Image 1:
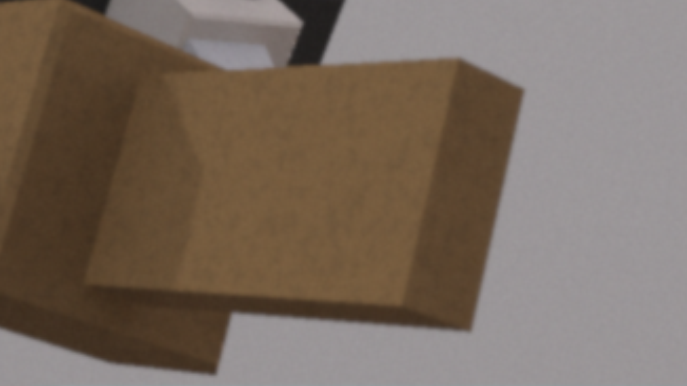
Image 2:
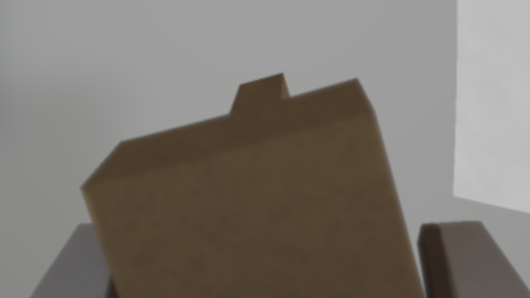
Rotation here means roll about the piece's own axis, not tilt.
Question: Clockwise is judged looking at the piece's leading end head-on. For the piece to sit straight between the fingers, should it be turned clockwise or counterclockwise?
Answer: counterclockwise
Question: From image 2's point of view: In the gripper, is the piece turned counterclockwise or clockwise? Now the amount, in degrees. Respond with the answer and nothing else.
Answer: counterclockwise, 16 degrees
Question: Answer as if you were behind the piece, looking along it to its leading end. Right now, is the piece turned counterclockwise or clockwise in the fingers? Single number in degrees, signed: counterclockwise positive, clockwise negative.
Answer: 16
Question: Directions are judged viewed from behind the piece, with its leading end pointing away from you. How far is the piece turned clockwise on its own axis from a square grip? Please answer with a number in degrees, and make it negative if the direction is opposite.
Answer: -16
